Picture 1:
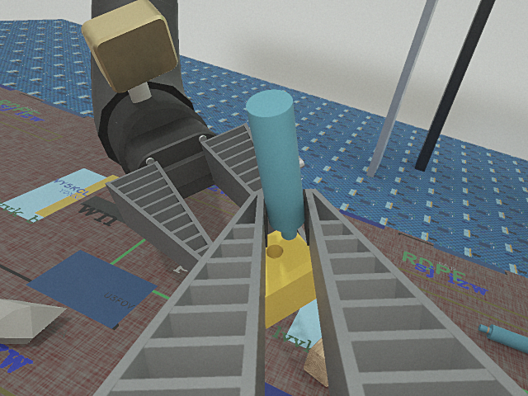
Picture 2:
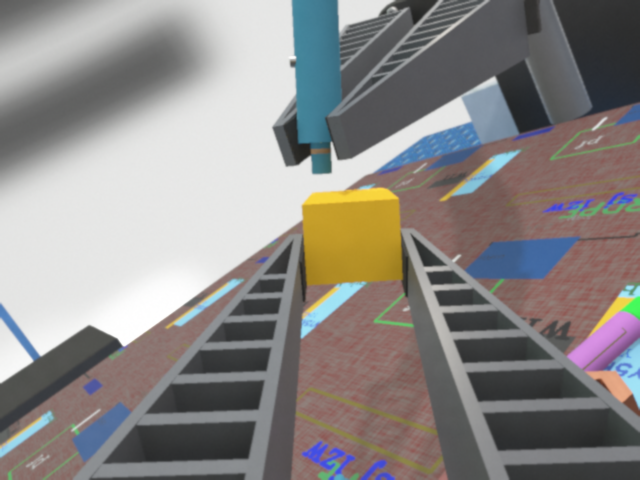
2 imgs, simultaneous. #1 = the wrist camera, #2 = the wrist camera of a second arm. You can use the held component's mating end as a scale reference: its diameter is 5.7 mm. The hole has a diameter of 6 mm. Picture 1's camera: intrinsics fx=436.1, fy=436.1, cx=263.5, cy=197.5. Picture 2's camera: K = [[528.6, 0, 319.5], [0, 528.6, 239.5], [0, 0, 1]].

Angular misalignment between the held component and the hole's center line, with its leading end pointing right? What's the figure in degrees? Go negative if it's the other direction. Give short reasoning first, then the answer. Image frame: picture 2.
Leading end at [322, 173]
30 mm back along its center line: [317, 61]
If it were straight, that would be at [315, 63]
The difference has a component of 2.6 px right
At about 3.69 px/mm, that's 2.6 / 3.69 = 0.7 mm
Its back end leans asin(0.7 / 30) = 1° that way, so its leading end points left
=> -1
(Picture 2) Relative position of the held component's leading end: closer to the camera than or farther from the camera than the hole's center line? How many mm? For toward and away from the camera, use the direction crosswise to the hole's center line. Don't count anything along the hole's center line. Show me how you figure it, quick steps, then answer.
Picture 2: leading end at [322, 173], hole at [345, 191]
Picture 1: leading end at [289, 234], hole at [274, 250]
Let g be the gap along the axis, d the offset away from picture 2's camera, and s the offset to the right in picture 2
s ≈ -6.4 mm
In picture 2 it looks 5.3 mm out along the axis: 1.0 g + 0.03 d = 5.3
In picture 1 it looks 5.1 mm out along the axis: 0.57 g - 0.74 d - 0.35 s = 5.1
Solving: g = 5.3 mm, d = 0.2 mm
=> Farther, 0.2 mm
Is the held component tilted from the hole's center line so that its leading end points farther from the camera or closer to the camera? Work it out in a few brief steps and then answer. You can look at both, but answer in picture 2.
Leading end at [322, 173]
30 mm back along its center line: [317, 61]
If it were straight, that would be at [315, 63]
The difference has a component of 1.3 px closer to the camera
At about 0.78 px/mm, that's 1.3 / 0.78 = 1.7 mm
Its back end leans asin(1.7 / 30) = 3° that way, so its leading end points farther from the camera
=> Farther
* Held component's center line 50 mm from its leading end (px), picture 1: [271, 117]
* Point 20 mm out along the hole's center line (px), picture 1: [270, 215]
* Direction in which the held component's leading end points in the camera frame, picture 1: [0.14, 0.69, 0.71]
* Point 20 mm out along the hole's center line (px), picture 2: [341, 118]
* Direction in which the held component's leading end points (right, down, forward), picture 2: [0.04, 0.98, 0.17]
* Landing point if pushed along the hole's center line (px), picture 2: [323, 192]
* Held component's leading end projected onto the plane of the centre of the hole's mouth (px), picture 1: [290, 243]
